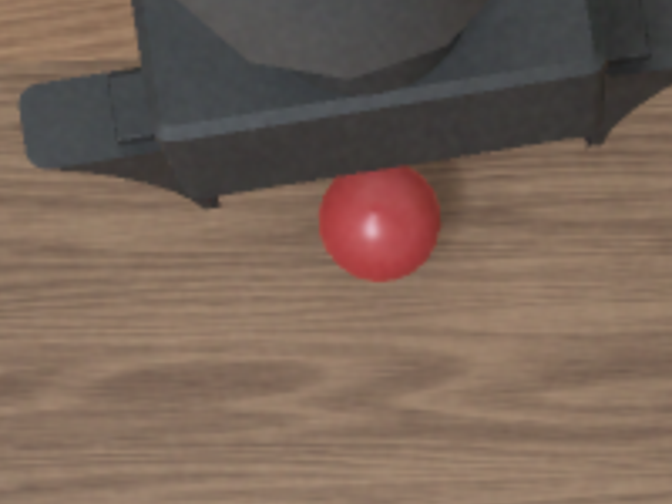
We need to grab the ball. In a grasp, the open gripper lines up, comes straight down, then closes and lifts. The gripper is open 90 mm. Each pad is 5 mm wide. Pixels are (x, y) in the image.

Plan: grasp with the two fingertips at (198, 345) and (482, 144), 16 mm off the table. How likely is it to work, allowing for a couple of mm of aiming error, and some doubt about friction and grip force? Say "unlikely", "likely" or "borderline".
likely
